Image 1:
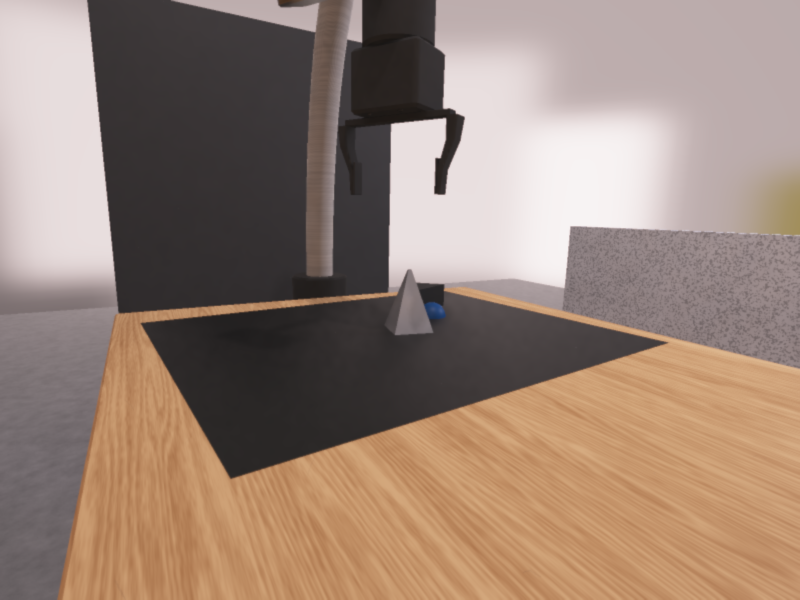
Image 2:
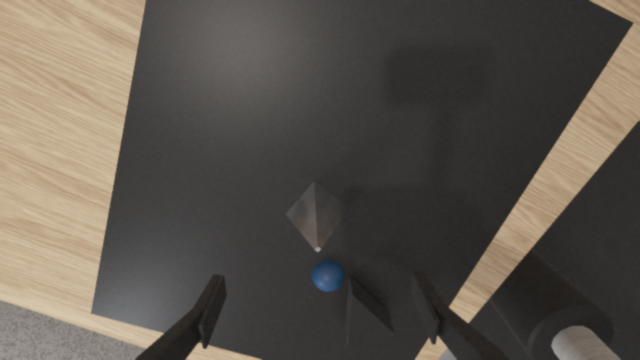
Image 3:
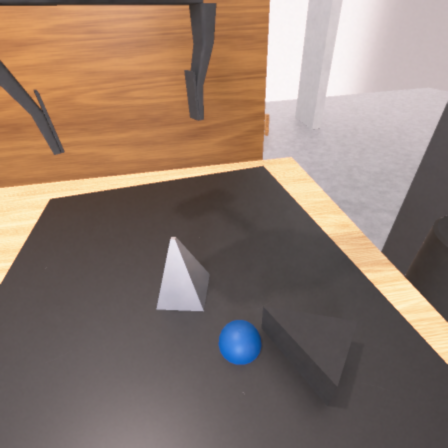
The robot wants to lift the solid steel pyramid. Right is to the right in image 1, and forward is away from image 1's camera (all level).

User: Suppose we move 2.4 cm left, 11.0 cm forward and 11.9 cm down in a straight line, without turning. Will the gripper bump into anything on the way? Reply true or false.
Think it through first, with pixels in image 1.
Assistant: Path of the gripper's tip: (395, 194) to (375, 293)
Height above the table: 14.3 cm to 2.3 cm
Nothing is in the way.
Answer: false
